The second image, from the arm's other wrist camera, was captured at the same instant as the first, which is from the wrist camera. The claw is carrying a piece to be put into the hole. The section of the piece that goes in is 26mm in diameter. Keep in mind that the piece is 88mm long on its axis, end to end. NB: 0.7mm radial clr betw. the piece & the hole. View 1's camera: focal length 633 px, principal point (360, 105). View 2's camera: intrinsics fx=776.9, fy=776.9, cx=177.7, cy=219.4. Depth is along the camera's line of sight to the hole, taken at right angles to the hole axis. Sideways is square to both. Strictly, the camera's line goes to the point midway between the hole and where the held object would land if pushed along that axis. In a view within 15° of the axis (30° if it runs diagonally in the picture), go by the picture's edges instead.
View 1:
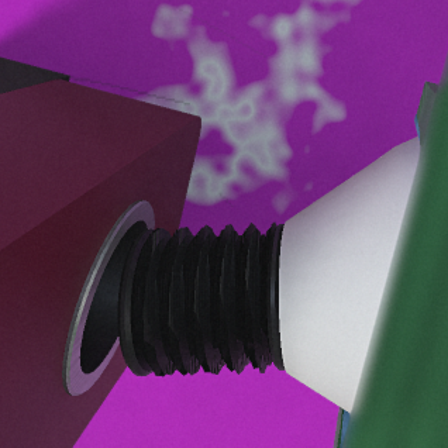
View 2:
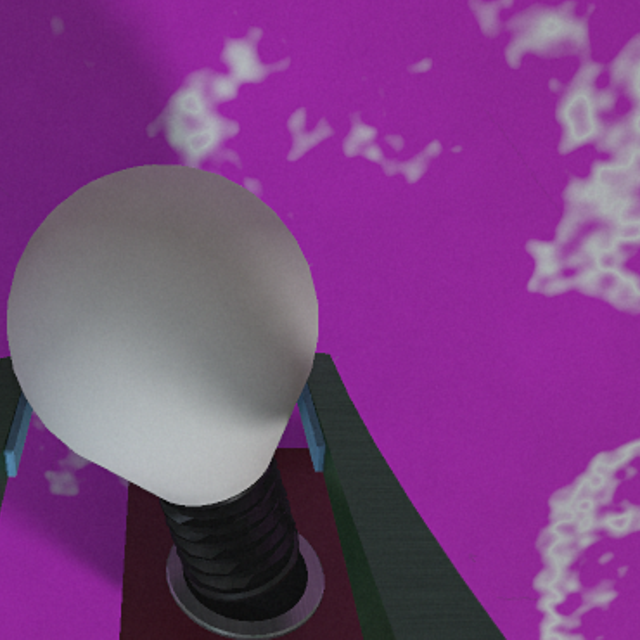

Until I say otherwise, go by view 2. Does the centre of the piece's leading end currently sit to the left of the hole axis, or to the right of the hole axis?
left
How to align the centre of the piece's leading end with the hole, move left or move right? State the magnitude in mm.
right, 0.7 mm
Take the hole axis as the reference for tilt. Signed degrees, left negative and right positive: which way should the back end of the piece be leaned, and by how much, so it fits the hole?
+17°
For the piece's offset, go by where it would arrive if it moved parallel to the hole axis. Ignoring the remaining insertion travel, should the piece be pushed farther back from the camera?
Yes.
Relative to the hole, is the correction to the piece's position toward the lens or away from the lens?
Away from the lens
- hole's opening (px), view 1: (117, 294)
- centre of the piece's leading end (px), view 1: (142, 300)
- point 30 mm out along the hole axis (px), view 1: (278, 336)
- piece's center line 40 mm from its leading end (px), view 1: (366, 291)
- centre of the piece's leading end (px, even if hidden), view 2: (242, 555)
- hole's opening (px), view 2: (245, 568)
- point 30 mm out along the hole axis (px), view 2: (252, 457)
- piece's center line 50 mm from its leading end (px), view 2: (177, 360)
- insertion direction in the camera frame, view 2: [-0.02, 0.92, 0.38]
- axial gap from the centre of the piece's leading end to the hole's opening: 5.1 mm
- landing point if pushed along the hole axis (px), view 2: (241, 573)
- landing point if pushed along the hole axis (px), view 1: (115, 293)
